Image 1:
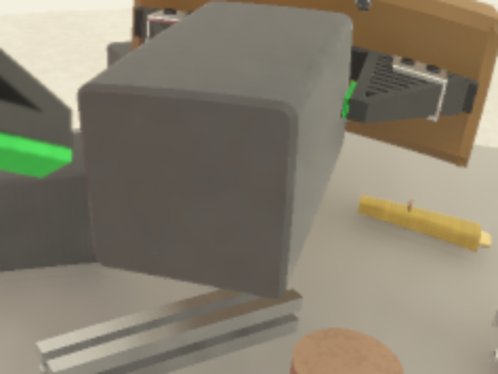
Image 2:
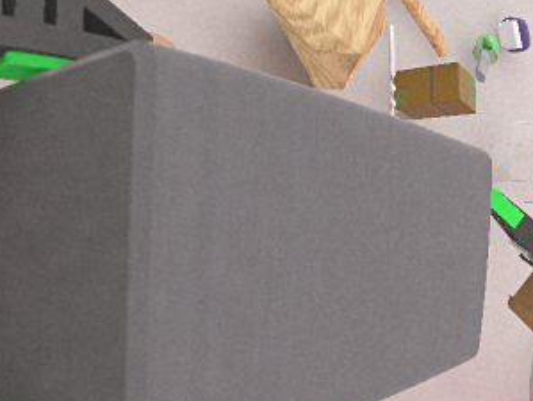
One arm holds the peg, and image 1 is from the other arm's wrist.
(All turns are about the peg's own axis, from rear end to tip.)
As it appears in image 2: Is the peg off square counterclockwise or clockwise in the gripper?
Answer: Clockwise
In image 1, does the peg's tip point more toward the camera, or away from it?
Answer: Toward
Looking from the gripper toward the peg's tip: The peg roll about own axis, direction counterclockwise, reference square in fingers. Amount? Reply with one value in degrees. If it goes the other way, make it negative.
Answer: -6
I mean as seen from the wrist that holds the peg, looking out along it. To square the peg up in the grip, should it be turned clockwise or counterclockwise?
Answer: Counterclockwise
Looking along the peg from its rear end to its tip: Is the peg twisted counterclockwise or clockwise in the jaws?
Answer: Clockwise
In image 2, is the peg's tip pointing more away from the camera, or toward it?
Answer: Away
